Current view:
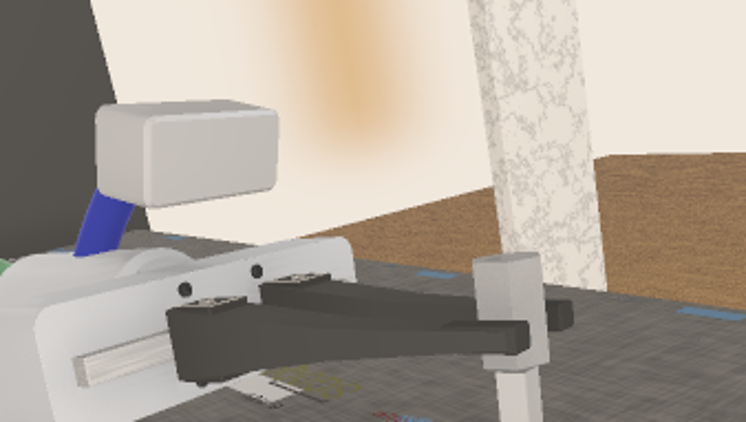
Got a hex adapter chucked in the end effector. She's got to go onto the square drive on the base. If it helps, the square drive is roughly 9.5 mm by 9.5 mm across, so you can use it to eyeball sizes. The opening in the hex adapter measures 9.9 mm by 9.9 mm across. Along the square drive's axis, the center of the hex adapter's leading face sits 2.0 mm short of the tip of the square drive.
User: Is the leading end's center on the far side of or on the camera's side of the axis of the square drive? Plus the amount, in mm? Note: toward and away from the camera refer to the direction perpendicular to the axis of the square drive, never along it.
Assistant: Hard to tell from this view: probably between 3 mm to the camera's side and 9 mm to the far side. I'd look again from closer, or from another side.
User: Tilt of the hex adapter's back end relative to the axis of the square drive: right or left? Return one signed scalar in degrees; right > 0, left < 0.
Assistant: 0
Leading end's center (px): (516, 361)
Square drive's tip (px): (516, 368)
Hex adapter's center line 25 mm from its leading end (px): (507, 275)
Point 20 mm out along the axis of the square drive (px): (510, 300)
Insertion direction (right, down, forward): [0.11, 0.96, 0.27]
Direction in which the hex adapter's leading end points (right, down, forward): [0.11, 0.96, 0.27]
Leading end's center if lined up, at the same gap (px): (516, 361)
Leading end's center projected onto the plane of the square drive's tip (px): (516, 368)
